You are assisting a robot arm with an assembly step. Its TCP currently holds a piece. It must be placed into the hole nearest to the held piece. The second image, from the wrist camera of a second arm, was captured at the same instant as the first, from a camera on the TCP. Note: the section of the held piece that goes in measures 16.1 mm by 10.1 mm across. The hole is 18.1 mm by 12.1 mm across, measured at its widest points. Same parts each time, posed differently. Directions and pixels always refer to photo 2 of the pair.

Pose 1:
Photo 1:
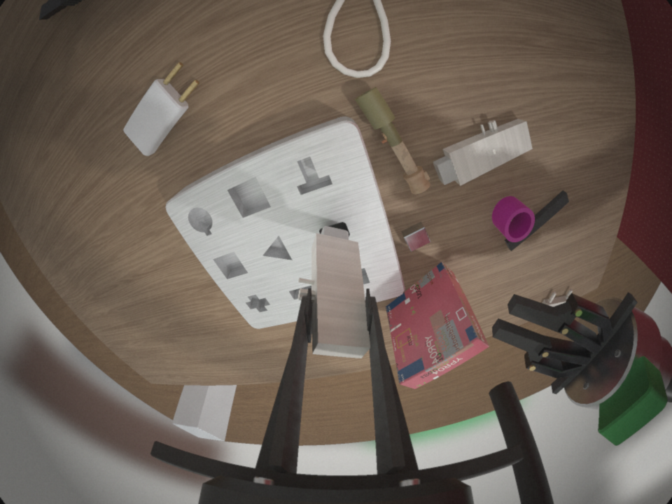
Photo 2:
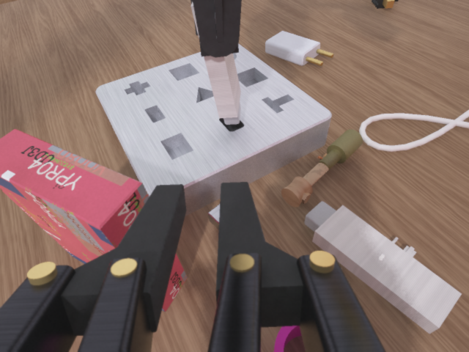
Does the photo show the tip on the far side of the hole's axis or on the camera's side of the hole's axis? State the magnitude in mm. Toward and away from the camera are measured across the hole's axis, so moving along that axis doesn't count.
far side, 0.6 mm
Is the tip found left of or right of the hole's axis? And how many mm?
right, 1.6 mm
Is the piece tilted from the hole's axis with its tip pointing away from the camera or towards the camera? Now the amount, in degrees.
away, 3.0°
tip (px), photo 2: (233, 116)
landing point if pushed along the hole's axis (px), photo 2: (233, 121)
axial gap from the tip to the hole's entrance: 4.4 mm

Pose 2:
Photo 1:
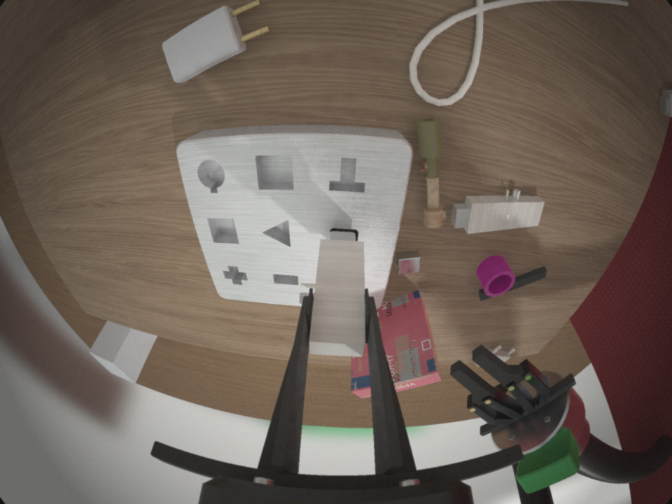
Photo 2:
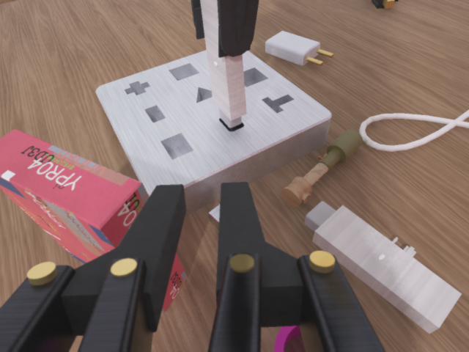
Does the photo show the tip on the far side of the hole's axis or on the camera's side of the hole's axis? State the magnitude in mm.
far side, 0.9 mm
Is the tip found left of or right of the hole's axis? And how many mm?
left, 0.5 mm
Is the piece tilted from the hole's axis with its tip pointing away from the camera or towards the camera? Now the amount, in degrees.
0.0°
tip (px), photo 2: (230, 119)
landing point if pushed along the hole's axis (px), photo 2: (230, 121)
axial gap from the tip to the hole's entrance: 1.4 mm
